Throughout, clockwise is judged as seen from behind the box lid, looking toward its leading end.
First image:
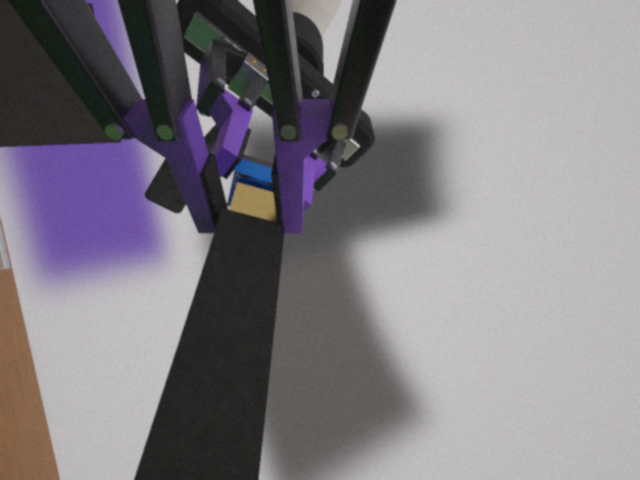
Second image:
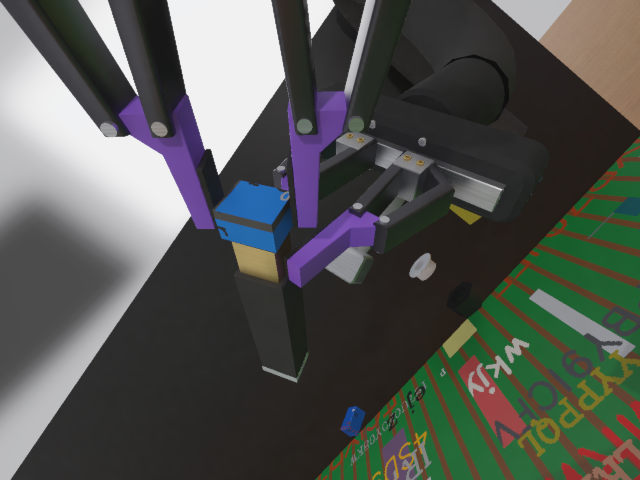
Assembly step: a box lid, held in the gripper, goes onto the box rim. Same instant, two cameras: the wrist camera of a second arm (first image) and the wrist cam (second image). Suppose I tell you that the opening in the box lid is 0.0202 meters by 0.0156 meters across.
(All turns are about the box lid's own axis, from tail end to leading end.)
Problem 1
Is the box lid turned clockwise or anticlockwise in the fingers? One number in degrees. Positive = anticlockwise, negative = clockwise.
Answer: -20
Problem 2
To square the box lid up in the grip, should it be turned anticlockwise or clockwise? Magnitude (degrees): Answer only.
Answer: 20° anticlockwise
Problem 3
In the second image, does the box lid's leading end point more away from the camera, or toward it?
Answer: Away
